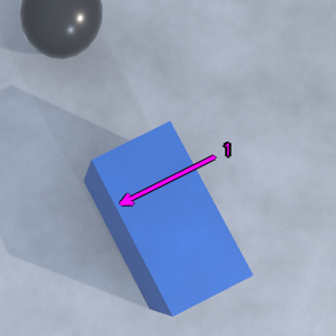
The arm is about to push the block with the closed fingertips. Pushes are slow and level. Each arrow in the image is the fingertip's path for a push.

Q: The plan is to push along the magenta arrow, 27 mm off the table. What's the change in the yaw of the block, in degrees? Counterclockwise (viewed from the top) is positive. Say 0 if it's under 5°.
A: 36
